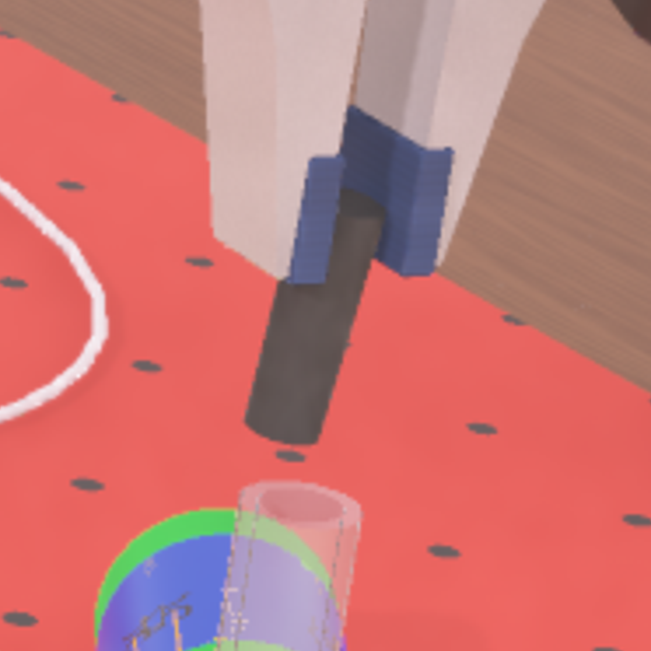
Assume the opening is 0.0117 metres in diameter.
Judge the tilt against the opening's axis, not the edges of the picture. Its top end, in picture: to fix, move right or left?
left

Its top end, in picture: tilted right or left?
right

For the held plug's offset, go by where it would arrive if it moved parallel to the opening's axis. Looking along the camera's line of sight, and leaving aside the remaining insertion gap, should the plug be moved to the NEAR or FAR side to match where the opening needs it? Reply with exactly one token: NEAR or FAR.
NEAR

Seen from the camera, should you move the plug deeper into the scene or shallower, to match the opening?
Shallower
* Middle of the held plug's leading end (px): (281, 429)
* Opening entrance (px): (300, 504)
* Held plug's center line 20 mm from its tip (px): (318, 292)
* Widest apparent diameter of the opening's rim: 88 px
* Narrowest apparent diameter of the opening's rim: 32 px
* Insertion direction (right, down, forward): [-0.13, 0.88, 0.46]
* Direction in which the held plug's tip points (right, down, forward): [-0.23, 0.86, 0.45]
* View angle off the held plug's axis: 69.8°
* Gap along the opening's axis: 5.4 mm
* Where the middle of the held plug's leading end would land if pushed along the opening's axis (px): (275, 466)
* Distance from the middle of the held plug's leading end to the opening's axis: 13.2 mm
